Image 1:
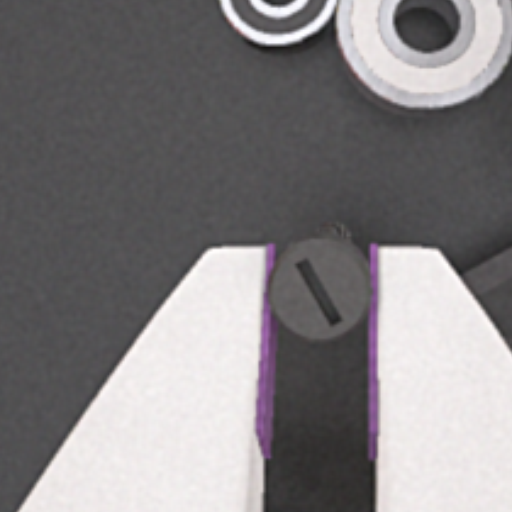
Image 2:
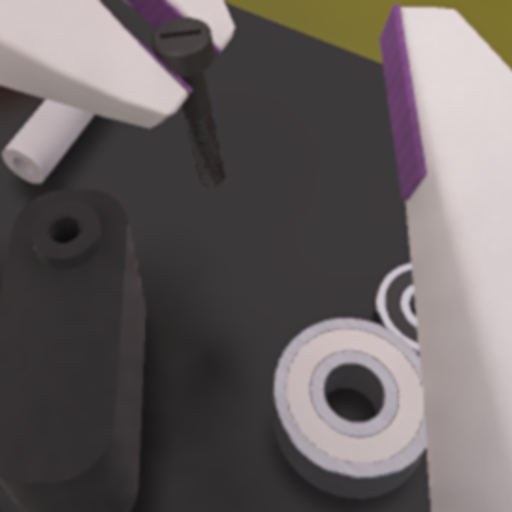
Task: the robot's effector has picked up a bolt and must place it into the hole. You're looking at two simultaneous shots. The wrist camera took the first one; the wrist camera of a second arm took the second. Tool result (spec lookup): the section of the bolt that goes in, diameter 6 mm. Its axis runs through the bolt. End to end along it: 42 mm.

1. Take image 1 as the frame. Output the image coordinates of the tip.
[332, 240]

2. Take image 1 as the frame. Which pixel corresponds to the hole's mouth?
[490, 383]

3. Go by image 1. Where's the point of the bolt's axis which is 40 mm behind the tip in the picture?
[319, 289]

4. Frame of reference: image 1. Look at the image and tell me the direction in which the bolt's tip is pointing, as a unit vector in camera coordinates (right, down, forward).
[0.00, -0.25, 0.97]

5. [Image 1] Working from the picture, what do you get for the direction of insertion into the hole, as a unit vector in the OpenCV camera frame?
[-0.02, -0.13, 0.99]

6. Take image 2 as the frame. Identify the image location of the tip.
[212, 178]

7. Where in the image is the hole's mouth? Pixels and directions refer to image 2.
[65, 228]

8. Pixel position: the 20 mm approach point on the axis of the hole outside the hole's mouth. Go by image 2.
[47, 172]

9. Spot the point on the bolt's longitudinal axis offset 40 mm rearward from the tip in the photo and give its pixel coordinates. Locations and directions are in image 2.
[182, 41]

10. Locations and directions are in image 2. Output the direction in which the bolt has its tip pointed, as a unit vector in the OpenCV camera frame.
[0.16, 0.72, 0.67]

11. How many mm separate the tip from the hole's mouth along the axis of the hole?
1.1 mm

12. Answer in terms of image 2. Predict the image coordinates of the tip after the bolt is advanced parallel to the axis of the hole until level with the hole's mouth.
[212, 181]

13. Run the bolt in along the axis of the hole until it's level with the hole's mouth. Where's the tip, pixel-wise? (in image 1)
[332, 240]

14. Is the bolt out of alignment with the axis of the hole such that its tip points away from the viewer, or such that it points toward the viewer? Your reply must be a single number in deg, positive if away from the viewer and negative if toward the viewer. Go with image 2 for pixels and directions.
-5

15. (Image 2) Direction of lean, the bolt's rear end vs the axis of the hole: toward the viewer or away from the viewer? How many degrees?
away, 5°

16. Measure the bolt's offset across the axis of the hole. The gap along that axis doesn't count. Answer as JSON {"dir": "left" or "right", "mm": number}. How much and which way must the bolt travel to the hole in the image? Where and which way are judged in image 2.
{"dir": "left", "mm": 33.6}

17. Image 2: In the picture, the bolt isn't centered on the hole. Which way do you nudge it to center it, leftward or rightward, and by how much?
Leftward, 33.6 mm

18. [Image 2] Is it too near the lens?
No

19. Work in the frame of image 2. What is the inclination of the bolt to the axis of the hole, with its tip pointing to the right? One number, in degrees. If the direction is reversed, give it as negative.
5

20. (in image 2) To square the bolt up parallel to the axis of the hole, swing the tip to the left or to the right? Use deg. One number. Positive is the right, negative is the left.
-5

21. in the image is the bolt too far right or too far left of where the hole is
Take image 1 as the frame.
too far left

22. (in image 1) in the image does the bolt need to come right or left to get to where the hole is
right
